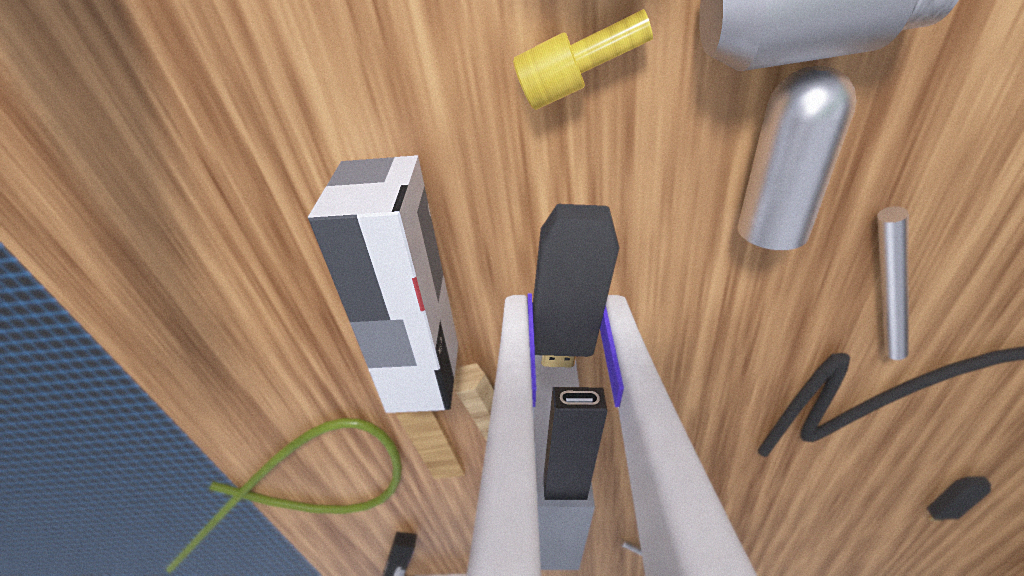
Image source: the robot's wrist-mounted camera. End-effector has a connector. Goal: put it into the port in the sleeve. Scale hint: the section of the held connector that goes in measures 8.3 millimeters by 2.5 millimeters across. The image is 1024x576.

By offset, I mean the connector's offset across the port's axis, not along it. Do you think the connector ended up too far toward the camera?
No
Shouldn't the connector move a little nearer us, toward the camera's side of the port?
Yes
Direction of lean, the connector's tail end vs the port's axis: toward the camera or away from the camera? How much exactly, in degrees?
Toward, 1 degree
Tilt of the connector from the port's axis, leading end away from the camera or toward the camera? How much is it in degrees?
Away, 1 degree
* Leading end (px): x=557, y=363
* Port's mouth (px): x=579, y=397
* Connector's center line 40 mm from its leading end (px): x=580, y=230
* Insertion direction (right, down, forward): [-0.01, 0.76, 0.64]
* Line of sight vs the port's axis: 38 degrees
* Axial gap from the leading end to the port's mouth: 8.1 mm
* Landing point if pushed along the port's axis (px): x=555, y=384
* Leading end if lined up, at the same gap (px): x=583, y=376
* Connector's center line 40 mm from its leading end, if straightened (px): x=572, y=227
